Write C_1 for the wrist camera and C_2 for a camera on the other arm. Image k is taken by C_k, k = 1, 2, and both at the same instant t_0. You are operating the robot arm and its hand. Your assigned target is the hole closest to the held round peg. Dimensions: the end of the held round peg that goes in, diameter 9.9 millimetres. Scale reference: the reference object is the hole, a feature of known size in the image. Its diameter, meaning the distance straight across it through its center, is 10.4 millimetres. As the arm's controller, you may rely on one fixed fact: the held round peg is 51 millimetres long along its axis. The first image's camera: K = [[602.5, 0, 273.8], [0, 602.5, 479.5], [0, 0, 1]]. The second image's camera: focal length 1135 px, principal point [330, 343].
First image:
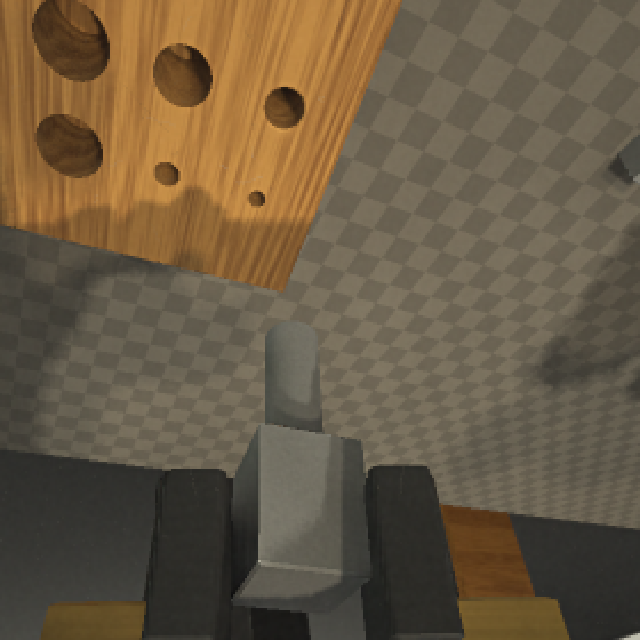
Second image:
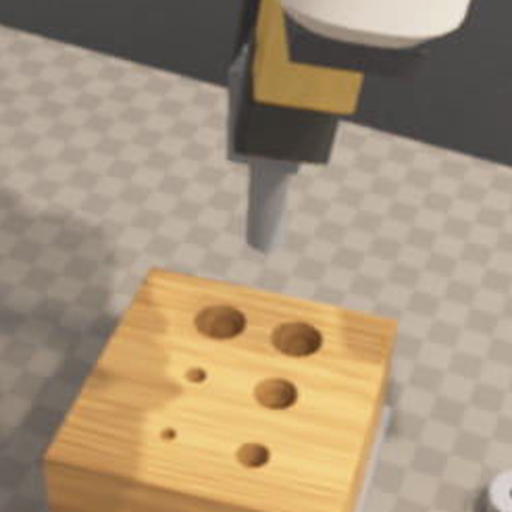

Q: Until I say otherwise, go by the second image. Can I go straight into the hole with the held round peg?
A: Yes. It's lined up and straight, so push it straight in.

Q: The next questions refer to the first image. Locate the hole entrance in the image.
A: [284, 109]

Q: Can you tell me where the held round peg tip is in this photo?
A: [291, 335]

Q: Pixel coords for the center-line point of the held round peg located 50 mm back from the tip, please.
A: [297, 584]

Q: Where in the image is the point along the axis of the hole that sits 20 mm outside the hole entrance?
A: [285, 153]

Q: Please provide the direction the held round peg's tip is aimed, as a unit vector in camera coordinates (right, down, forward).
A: [-0.01, -0.85, 0.52]

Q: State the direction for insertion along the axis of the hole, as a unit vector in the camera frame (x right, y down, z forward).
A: [-0.01, -0.85, 0.52]

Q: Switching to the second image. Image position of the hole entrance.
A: [252, 454]

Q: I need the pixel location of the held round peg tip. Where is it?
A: [265, 243]

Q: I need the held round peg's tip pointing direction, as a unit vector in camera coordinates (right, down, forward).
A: [-0.09, 0.73, 0.68]

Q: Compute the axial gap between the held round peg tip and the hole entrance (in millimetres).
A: 80.2 mm

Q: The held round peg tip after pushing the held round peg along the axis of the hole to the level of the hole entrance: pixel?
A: [252, 454]

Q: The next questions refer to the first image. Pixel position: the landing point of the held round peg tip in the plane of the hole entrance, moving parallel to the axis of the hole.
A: [284, 109]
